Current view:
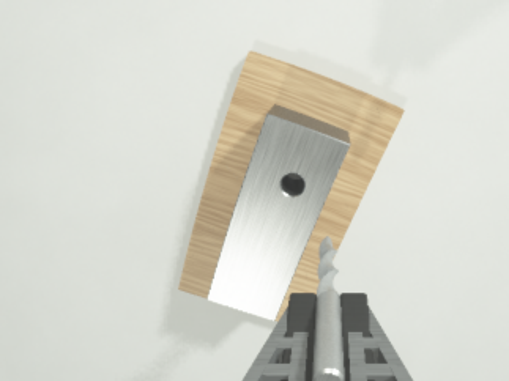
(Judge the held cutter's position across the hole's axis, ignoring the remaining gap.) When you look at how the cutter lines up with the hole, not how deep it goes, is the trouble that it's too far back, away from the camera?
Yes
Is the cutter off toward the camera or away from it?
away
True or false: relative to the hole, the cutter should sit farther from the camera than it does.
False
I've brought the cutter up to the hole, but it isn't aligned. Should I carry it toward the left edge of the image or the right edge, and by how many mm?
The left edge, 13 mm
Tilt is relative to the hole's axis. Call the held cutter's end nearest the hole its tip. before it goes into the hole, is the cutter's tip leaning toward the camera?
no
